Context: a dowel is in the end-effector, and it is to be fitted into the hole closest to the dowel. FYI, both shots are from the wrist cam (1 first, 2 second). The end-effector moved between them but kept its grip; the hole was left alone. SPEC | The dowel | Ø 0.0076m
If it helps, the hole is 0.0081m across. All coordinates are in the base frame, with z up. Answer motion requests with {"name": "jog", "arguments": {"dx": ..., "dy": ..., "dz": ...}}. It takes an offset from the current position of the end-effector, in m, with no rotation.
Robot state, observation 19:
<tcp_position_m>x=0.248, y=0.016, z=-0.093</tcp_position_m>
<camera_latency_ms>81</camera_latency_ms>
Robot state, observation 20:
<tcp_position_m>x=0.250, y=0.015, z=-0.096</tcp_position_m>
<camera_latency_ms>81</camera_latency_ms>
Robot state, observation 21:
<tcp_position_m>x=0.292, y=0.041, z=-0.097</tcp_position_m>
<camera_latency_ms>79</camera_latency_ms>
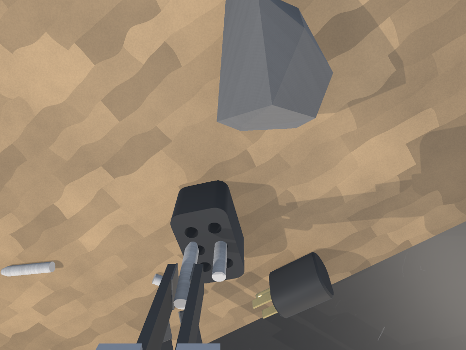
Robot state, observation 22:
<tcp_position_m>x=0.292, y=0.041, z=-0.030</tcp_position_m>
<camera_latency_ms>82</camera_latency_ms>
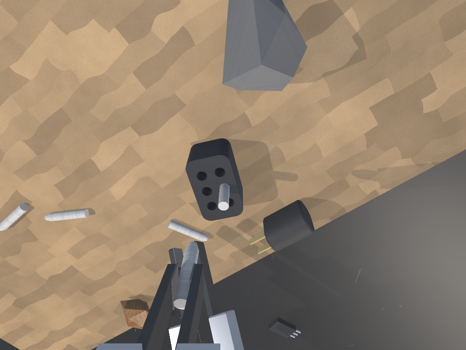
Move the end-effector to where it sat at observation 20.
{"name": "jog", "arguments": {"dx": -0.042, "dy": -0.026, "dz": -0.066}}

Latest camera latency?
82 ms
